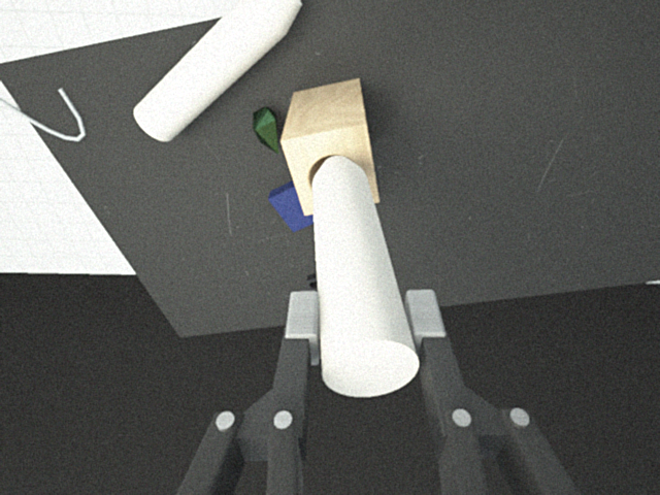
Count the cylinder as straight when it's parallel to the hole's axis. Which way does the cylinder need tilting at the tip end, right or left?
Right
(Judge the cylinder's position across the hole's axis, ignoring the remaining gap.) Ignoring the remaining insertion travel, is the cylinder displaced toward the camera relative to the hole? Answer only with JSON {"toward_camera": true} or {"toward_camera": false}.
{"toward_camera": true}
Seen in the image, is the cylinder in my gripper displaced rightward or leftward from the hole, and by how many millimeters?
Rightward, 1.9 mm
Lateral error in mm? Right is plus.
1.9 mm
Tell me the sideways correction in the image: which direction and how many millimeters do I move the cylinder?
Left, 1.9 mm
